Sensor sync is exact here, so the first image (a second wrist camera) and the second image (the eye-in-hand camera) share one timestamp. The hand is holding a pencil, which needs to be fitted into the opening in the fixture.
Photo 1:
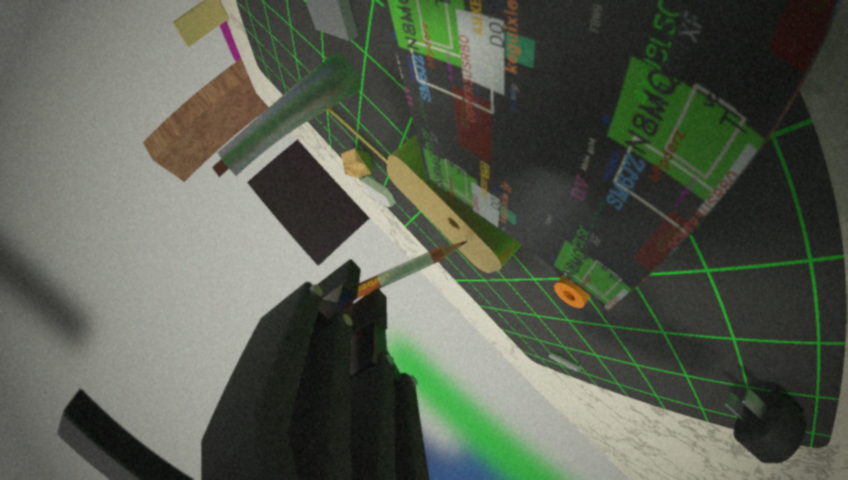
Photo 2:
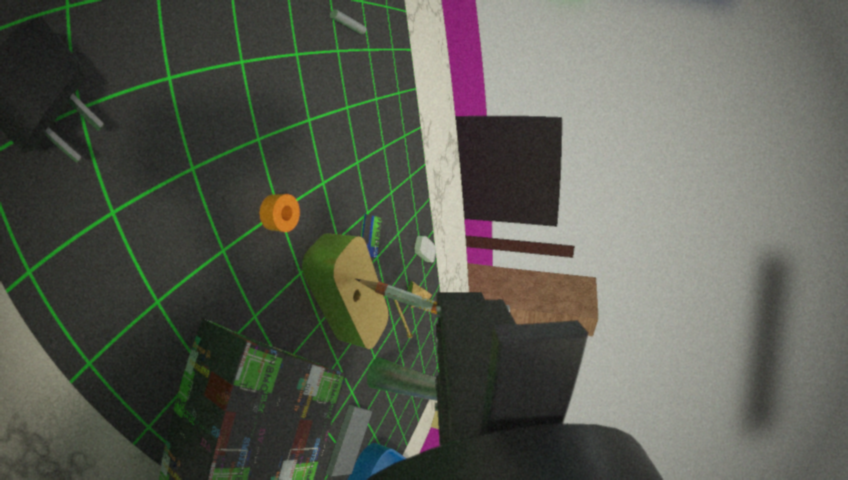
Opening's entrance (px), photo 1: (453,223)
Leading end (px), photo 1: (466,241)
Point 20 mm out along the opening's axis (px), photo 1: (426,250)
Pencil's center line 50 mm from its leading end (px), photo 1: (378,281)
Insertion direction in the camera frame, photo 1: [0.70, -0.67, 0.25]
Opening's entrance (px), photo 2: (357,295)
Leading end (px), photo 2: (354,278)
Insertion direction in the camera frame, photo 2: [-0.92, -0.09, 0.38]
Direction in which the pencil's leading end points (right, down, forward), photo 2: [-0.94, -0.31, 0.10]
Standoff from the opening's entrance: 0 mm
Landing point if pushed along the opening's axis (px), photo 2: (354,278)
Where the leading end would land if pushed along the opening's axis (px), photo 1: (467,241)

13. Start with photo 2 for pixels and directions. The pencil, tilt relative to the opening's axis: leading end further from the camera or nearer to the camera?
Nearer

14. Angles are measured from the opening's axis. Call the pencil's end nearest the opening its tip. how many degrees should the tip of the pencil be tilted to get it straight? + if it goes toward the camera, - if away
-18°

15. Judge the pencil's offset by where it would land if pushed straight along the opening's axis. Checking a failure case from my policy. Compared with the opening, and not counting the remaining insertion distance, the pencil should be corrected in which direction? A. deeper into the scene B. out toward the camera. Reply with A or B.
A

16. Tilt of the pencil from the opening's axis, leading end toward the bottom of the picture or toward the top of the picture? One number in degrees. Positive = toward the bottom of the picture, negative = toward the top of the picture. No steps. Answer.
-9

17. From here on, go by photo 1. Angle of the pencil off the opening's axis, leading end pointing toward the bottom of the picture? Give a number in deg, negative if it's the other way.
20
